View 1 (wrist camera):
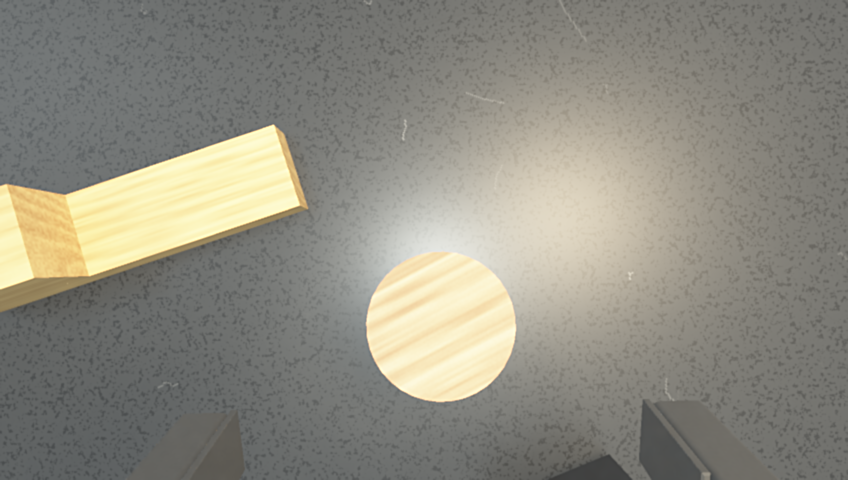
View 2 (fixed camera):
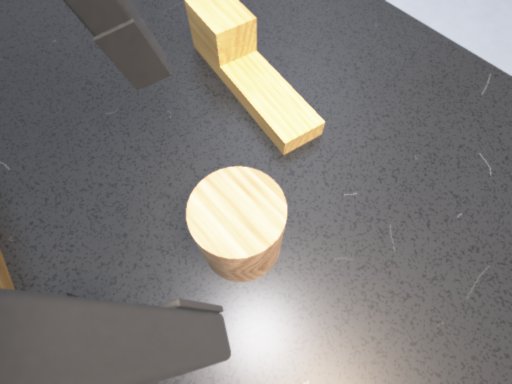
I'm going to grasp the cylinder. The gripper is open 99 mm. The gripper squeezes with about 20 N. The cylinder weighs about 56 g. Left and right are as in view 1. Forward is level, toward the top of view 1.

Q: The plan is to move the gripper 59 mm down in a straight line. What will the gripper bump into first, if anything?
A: Nothing
